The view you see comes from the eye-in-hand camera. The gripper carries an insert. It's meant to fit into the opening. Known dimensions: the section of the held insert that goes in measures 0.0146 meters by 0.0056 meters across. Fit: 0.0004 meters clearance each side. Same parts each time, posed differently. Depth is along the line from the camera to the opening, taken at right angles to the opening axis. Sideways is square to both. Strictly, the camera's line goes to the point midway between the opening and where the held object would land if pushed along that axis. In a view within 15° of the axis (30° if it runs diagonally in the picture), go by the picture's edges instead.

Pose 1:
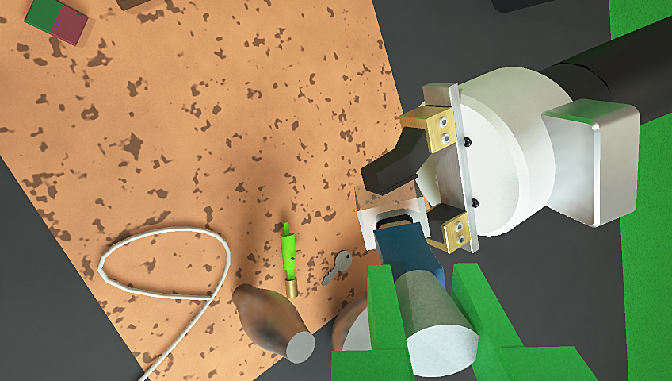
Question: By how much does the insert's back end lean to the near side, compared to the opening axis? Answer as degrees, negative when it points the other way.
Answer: 0.6
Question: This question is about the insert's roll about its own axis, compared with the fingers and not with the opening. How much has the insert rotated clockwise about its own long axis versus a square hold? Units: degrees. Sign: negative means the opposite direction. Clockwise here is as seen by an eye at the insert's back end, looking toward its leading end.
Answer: -9.3
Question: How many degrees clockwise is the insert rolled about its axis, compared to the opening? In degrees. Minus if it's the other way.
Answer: 3.2
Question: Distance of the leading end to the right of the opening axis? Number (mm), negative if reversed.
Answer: 0.0
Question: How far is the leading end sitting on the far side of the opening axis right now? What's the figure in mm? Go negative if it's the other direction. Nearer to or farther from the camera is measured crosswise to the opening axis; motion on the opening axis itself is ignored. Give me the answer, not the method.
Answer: 0.2

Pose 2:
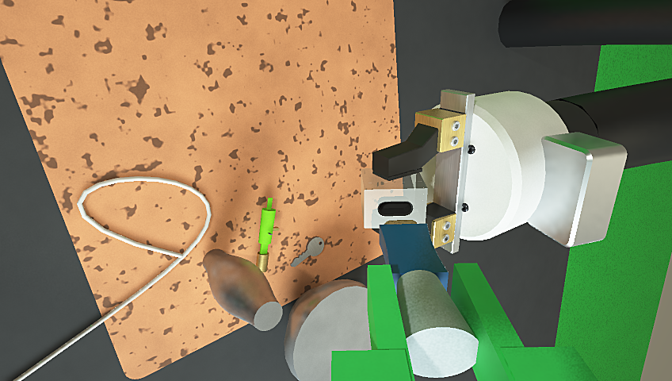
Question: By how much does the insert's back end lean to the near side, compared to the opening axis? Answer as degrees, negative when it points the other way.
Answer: 0.0
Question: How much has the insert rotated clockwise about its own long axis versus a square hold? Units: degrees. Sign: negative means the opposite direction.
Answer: 0.0
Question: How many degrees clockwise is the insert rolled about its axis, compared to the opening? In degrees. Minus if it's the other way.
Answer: 0.0
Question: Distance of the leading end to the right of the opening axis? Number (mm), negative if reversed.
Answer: 0.0
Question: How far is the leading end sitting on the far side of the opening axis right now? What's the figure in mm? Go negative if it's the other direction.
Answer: 0.0

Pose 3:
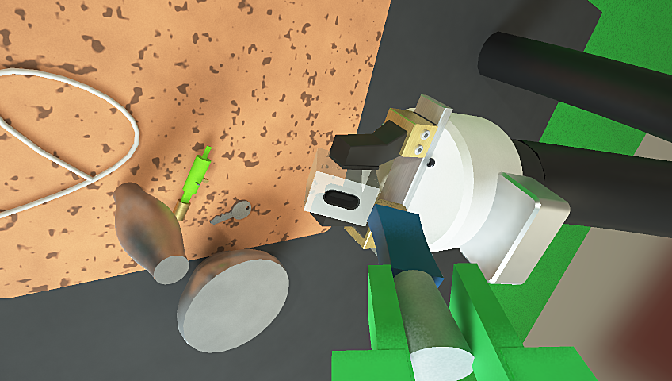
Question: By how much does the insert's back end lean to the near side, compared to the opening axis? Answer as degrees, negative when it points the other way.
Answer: -9.0
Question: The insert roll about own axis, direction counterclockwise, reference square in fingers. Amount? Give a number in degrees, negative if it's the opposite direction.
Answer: -20.9
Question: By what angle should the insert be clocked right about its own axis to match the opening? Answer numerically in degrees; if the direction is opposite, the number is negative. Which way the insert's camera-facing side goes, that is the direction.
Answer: -1.3
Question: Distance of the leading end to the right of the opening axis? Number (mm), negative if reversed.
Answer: 19.9

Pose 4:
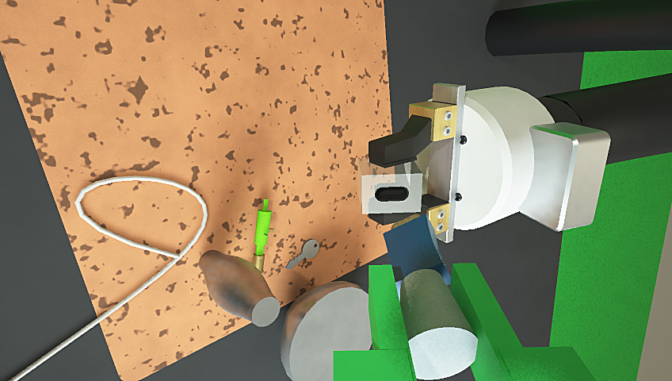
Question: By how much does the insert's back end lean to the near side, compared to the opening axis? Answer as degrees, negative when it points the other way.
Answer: -1.6
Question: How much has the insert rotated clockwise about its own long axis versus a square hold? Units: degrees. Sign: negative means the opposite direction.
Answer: -28.2
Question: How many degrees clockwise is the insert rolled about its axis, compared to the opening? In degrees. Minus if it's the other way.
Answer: -28.2
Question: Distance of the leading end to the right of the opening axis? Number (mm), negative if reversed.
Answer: 1.0
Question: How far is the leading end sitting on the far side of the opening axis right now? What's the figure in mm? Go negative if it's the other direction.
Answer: 4.7
